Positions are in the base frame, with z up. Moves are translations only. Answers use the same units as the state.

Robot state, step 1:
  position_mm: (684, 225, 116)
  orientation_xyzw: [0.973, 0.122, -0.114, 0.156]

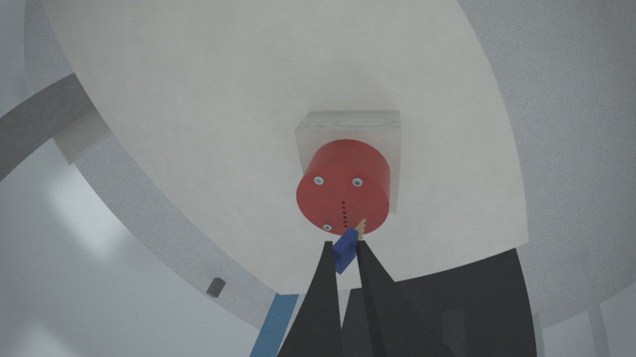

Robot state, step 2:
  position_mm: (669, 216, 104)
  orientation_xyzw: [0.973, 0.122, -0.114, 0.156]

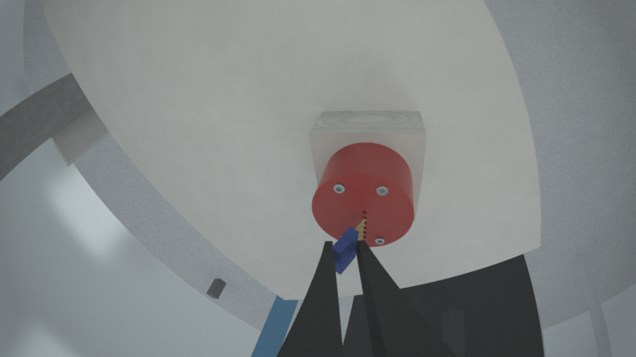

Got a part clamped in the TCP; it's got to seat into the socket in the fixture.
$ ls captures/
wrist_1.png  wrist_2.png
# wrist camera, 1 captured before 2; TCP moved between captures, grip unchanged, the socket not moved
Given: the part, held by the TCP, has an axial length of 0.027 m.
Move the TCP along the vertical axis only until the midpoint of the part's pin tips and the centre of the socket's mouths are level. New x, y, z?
(669, 216, 93)
